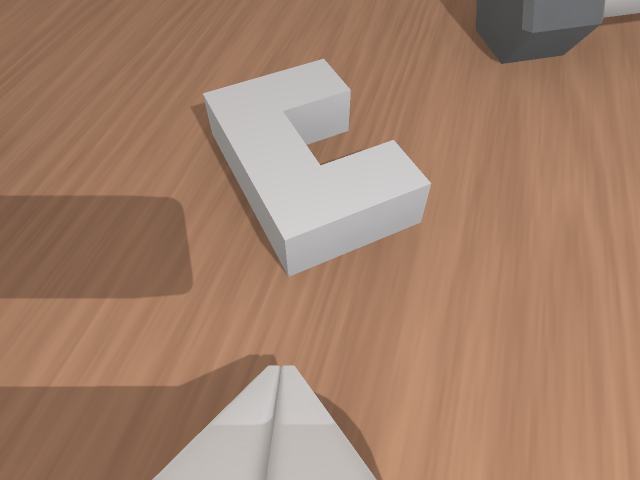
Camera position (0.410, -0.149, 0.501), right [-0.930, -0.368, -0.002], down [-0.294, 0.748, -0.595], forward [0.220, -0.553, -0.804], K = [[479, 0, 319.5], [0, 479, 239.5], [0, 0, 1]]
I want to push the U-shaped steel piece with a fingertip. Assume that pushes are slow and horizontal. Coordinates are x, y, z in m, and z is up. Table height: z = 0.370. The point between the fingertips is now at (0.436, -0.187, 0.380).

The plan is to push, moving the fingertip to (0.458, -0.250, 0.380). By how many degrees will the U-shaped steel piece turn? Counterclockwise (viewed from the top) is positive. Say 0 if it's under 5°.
0

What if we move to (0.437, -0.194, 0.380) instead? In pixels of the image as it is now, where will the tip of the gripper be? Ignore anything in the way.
(288, 352)

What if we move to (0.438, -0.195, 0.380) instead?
(284, 349)

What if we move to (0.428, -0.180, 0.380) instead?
(300, 414)

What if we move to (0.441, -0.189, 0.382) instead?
(267, 363)
